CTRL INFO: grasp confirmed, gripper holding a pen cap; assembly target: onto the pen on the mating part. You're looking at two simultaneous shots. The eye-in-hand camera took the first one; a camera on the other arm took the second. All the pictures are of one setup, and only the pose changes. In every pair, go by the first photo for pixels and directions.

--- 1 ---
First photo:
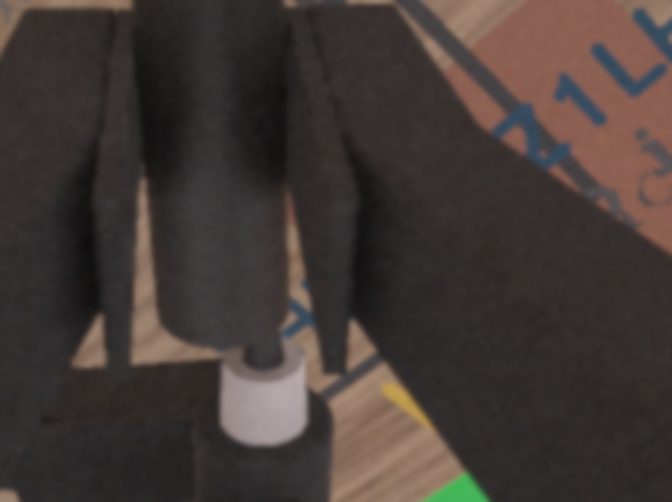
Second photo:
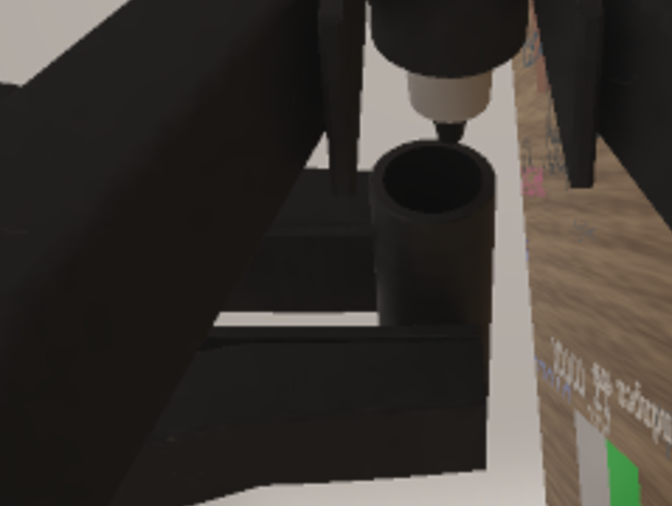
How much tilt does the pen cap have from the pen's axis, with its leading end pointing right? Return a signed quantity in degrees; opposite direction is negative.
2
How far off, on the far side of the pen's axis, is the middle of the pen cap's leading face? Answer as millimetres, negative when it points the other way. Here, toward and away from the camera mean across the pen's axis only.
-2
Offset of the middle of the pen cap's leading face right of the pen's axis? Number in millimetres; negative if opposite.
-4
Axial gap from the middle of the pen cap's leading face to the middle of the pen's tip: 3 mm

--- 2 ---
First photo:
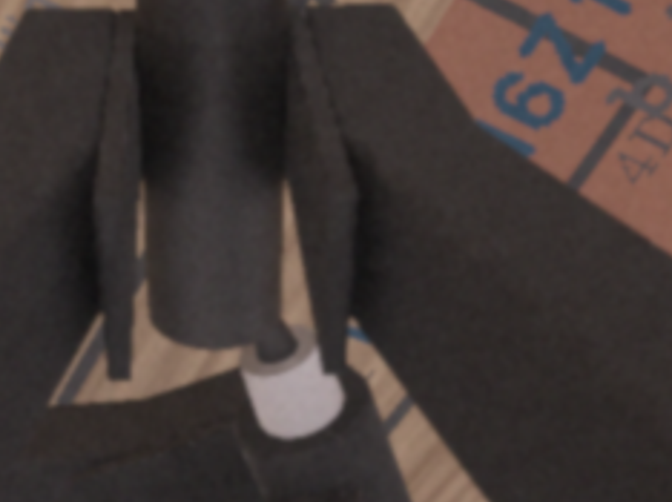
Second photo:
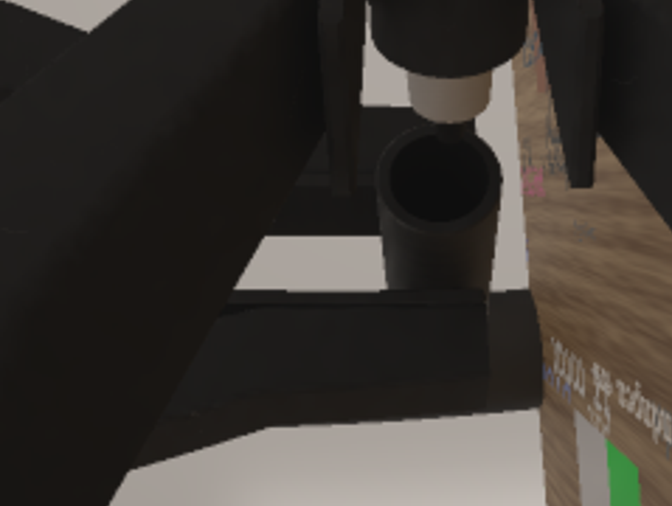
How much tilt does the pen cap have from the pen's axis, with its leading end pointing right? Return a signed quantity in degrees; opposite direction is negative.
-18
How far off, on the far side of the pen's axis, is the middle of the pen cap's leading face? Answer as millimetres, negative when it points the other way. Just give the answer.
-1
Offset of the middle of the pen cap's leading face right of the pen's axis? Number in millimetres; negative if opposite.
-5
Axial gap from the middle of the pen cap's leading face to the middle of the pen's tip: 2 mm

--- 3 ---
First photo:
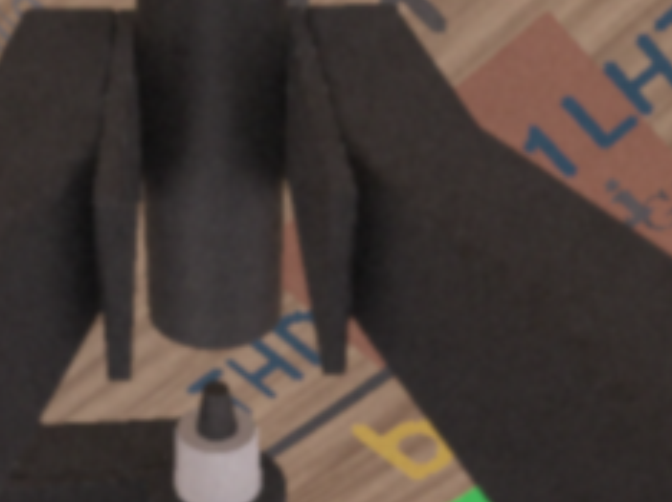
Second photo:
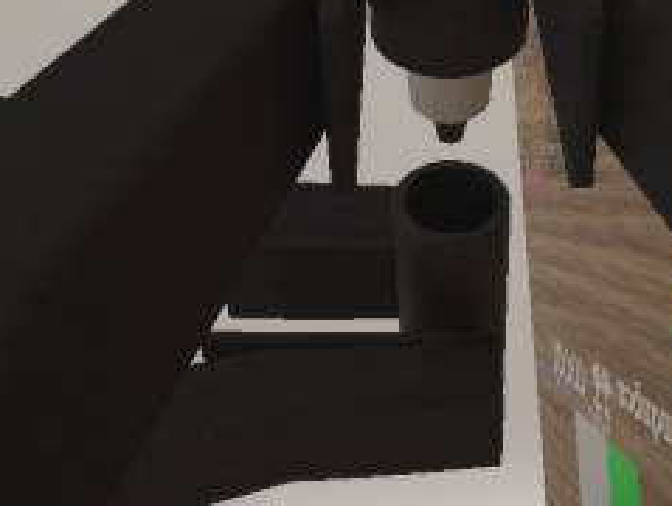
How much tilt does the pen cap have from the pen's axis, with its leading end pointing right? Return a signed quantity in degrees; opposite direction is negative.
0
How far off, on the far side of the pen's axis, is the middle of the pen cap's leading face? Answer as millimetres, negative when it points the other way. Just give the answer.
0
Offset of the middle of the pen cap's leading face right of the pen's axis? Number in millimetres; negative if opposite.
0
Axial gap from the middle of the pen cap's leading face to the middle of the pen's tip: 11 mm

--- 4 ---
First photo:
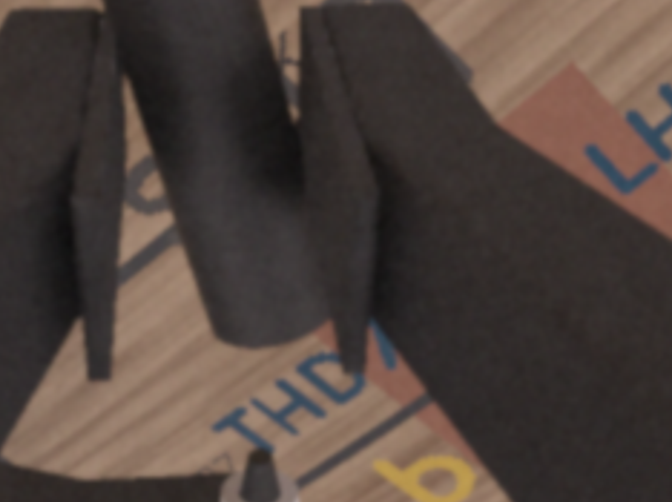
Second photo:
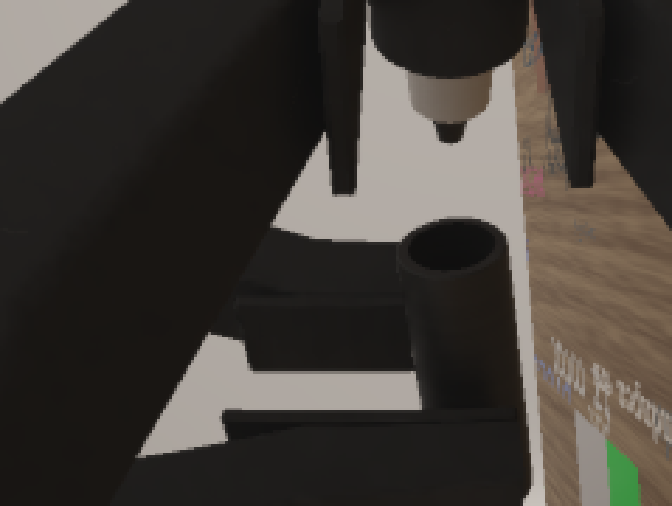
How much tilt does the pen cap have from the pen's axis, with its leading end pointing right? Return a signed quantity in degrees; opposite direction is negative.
16
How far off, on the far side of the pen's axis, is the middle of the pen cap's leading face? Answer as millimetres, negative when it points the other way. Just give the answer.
0
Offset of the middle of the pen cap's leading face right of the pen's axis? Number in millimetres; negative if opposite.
2
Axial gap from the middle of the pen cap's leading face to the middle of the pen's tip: 21 mm

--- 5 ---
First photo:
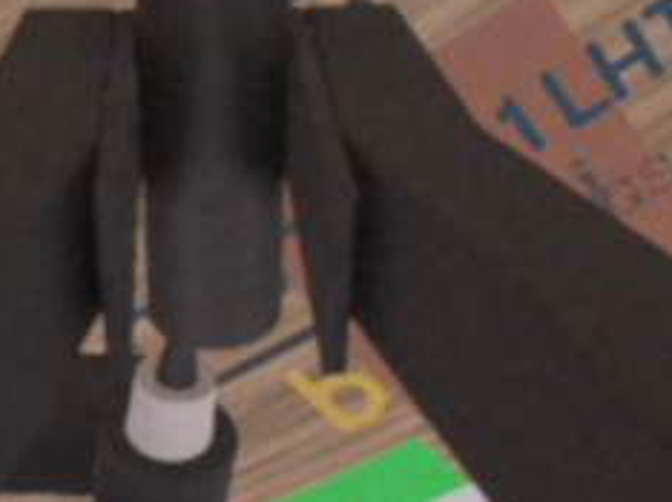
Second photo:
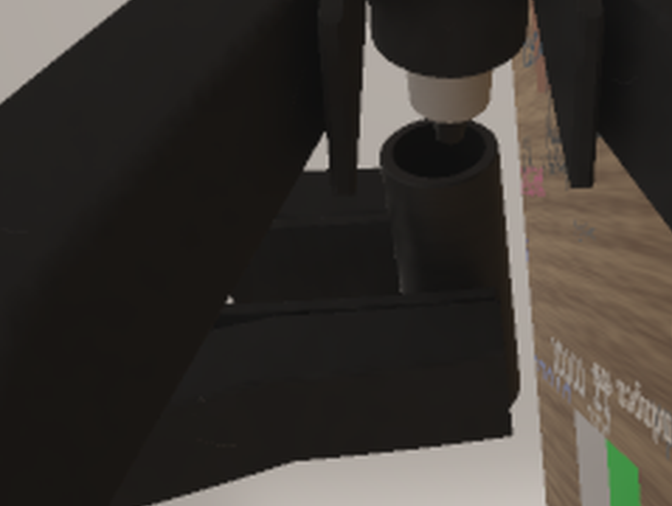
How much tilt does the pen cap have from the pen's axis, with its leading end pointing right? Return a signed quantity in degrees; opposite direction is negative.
8
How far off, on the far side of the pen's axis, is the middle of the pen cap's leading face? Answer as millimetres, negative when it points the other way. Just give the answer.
-1
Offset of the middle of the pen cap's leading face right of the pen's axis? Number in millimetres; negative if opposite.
3
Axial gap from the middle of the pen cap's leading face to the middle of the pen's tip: 5 mm
